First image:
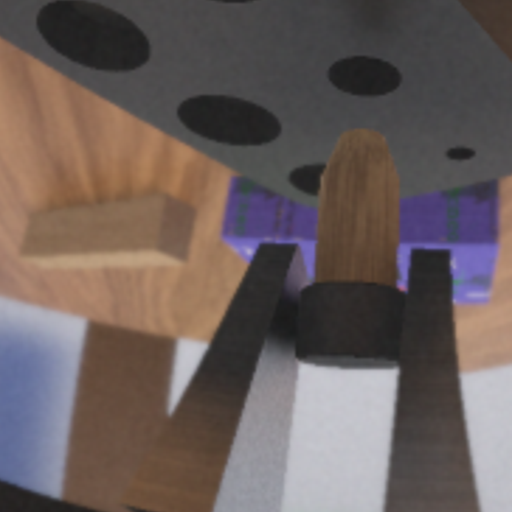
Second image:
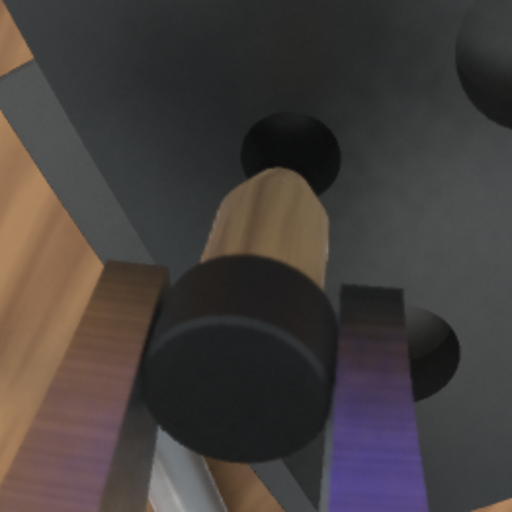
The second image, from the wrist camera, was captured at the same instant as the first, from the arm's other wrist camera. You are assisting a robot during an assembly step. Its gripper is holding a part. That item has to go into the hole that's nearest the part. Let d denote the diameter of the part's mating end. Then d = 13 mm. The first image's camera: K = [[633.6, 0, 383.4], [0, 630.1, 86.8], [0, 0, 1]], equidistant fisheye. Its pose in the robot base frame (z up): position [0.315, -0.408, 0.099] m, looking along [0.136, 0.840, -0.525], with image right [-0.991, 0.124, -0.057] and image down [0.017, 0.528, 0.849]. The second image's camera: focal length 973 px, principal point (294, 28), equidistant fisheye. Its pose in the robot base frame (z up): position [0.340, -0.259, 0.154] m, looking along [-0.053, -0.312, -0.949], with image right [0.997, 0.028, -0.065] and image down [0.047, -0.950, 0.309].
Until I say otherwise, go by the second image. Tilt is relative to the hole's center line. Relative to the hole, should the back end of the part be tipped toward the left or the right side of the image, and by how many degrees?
Toward the right side, 2 degrees

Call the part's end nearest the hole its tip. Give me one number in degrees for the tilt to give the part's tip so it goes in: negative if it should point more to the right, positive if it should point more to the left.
+2°

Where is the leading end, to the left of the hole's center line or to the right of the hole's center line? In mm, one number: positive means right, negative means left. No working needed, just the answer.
-1
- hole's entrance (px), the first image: (364, 77)
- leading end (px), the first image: (362, 139)
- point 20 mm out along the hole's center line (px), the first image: (355, 180)
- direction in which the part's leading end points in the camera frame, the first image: [0.03, -0.85, 0.53]
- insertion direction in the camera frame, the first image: [0.06, -0.85, 0.52]
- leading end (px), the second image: (279, 197)
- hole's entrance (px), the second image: (290, 158)
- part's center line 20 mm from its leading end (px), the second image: (258, 288)
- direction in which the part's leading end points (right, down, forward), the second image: [0.09, -0.31, 0.95]
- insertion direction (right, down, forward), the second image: [0.06, -0.31, 0.95]
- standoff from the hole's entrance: 12 mm
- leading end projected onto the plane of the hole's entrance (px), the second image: (287, 153)
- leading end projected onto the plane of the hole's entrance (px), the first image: (367, 79)
